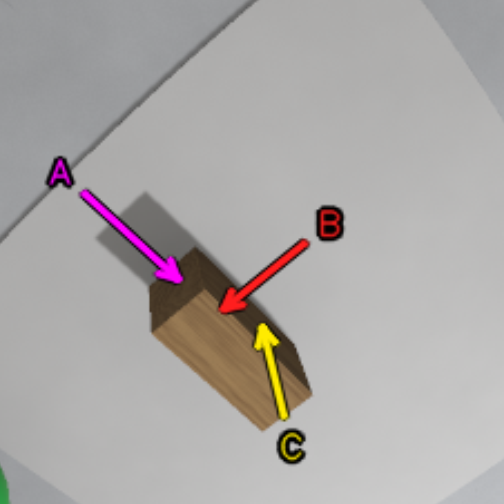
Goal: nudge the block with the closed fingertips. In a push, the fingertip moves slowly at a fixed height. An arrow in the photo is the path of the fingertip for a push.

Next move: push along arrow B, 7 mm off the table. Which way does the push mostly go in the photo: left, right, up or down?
left

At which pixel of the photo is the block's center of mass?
[230, 339]

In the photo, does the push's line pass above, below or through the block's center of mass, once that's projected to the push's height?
Above it

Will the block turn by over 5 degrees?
Yes.
